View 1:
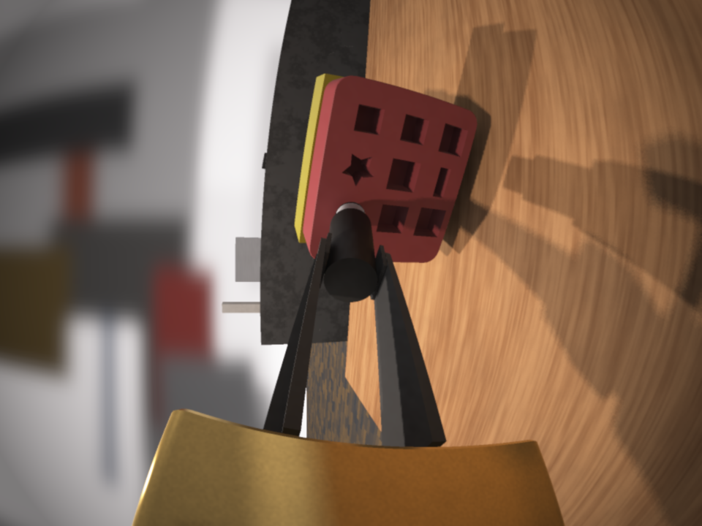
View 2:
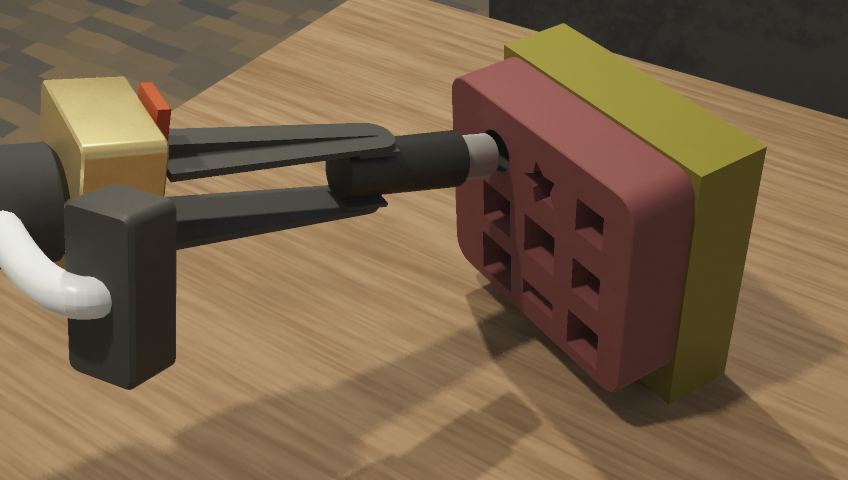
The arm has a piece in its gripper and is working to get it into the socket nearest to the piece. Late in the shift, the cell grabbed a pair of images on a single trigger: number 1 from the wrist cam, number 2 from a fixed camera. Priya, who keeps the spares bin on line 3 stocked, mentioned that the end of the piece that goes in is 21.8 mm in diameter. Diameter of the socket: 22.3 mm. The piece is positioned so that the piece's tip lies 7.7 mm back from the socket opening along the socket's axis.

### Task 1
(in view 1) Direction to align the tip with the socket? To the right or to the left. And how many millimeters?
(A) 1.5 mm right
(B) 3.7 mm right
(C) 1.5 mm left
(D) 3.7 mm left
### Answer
A
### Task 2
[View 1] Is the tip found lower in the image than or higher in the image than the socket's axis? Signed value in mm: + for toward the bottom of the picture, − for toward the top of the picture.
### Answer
-2.9
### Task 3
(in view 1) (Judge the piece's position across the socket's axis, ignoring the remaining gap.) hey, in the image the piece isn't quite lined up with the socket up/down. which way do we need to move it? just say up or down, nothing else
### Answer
down
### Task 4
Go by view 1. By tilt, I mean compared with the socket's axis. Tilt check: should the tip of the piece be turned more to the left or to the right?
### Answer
left
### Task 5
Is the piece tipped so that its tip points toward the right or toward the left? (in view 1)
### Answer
Its tip points toward the right.
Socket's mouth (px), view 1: (349, 215)
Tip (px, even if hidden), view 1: (350, 216)
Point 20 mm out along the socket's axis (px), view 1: (357, 226)
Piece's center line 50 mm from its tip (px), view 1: (350, 248)
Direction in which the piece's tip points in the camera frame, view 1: [0.00, -0.51, 0.86]
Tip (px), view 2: (486, 155)
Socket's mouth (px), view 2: (496, 151)
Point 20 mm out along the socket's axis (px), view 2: (463, 164)
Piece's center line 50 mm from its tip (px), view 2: (400, 164)
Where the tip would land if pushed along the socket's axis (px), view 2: (499, 150)
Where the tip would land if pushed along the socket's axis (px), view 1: (347, 212)
